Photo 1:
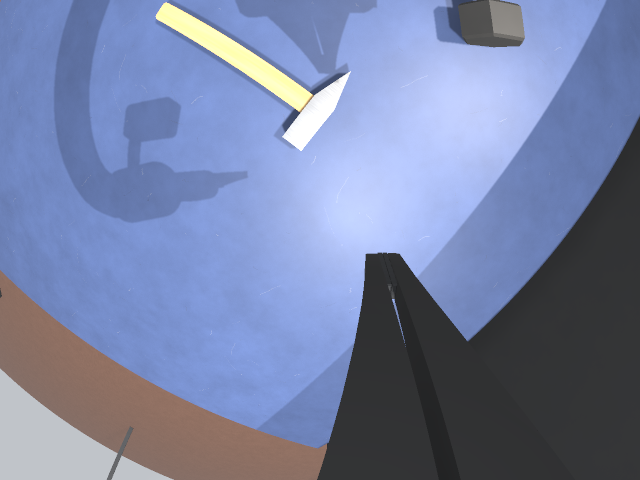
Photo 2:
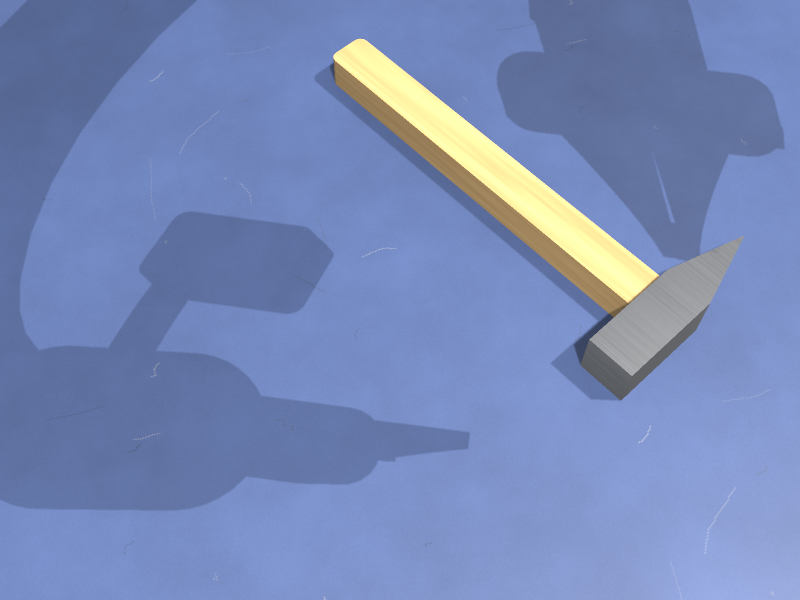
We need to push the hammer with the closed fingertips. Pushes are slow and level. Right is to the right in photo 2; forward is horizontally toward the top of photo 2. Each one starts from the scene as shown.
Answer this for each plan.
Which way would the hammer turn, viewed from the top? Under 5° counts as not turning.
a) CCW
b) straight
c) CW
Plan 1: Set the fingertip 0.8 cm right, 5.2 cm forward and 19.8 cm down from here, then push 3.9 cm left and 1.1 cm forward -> b
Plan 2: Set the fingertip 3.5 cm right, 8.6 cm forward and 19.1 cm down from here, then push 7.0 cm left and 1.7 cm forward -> a
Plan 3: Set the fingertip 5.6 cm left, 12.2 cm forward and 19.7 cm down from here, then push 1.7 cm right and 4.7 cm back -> a
